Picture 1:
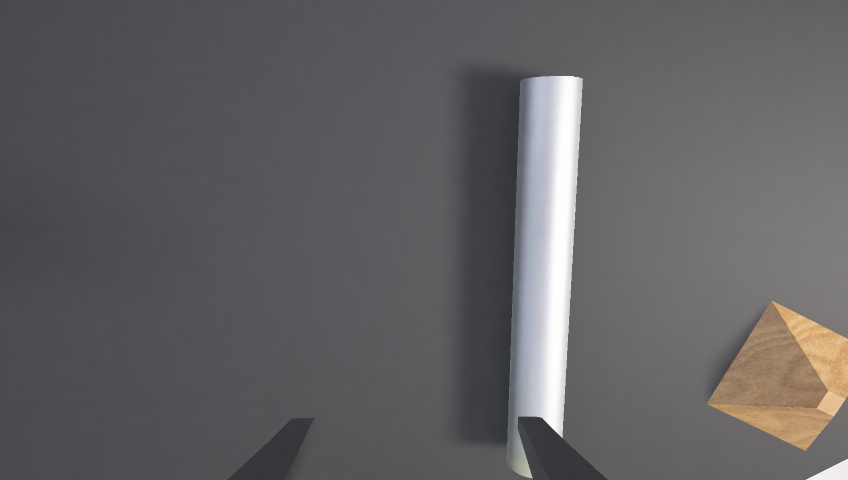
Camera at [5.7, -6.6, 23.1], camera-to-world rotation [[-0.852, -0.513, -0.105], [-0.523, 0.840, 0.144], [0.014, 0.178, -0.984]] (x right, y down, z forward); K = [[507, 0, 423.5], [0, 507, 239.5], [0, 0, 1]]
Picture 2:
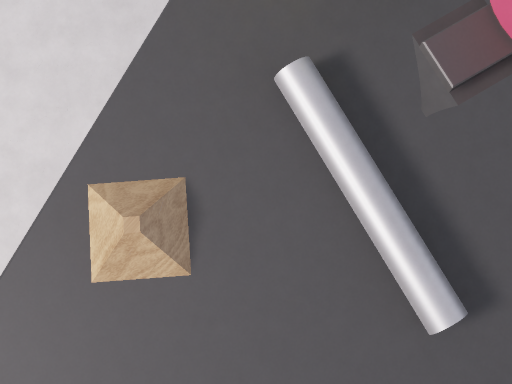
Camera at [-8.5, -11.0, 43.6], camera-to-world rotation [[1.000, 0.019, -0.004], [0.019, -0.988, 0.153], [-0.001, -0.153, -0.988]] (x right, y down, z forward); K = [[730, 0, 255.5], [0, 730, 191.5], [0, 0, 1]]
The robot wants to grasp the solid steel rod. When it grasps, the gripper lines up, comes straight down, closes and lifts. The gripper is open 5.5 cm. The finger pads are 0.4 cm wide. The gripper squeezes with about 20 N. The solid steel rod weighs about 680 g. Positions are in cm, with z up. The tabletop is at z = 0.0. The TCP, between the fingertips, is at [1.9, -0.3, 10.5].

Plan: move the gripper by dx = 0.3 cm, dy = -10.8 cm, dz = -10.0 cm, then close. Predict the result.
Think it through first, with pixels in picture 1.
Open fingertips: [478, 100] and [604, 100]
Their height above the table: 0.4 cm
Way in: clear.
The fingers overlap it by 2.1 cm from their tips.
Width at the pads: 2.4 cm
Once gripped, the pads press on it head-on.
Weight: about 680 g
Center of mass: [541, 284], 8.0 cm horizontally from the middle of where it's gripped
That's more twist than the pads can resist.
Answer: It swings in the fingers, since they grip too far from its center of mass.
